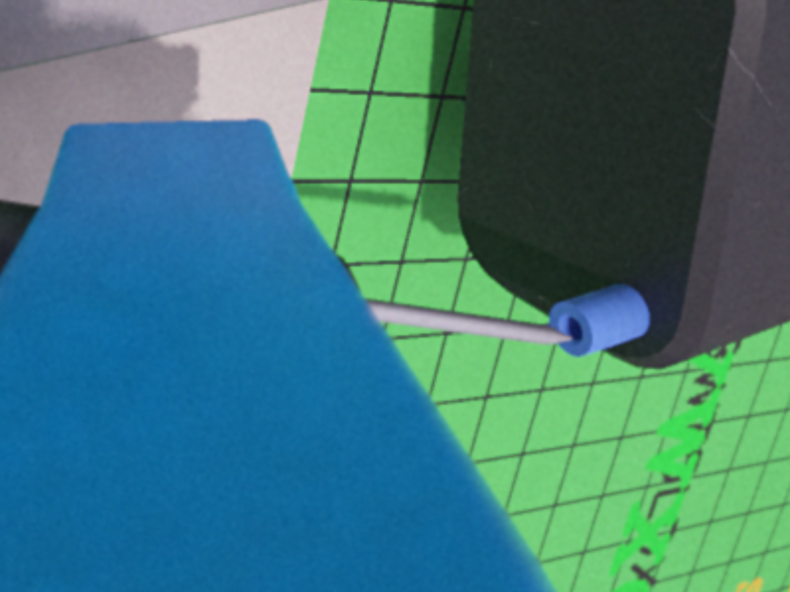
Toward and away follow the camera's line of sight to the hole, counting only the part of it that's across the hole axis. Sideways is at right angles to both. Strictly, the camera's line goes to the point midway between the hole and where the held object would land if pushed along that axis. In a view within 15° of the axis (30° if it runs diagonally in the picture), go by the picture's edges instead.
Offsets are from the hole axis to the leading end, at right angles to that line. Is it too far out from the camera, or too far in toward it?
Too far in toward the camera, 2.0 mm.
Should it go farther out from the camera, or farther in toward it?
Farther out from the camera, 2.0 mm.
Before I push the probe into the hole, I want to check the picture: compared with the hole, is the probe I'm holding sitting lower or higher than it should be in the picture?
lower
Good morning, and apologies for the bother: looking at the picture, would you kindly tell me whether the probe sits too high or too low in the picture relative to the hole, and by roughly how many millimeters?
Too low, by 0.9 mm
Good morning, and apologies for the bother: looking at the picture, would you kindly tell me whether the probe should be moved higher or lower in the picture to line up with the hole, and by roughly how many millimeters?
Higher, by 0.9 mm
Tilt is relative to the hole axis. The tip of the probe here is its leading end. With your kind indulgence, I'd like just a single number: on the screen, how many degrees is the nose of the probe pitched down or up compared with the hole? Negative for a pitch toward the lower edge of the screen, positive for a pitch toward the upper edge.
-20.7°
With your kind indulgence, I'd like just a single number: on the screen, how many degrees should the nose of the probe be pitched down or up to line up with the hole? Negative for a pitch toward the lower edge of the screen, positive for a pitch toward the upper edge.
+20.7°
